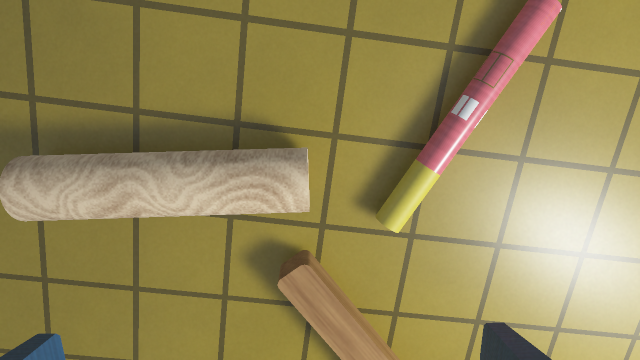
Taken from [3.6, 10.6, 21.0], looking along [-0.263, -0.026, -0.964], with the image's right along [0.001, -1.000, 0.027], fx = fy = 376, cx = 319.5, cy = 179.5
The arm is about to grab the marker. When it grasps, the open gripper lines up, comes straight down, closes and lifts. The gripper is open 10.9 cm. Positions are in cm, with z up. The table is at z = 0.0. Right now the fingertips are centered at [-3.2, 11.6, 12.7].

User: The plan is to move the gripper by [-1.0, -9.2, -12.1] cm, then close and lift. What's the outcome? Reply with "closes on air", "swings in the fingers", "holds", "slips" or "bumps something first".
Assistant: holds
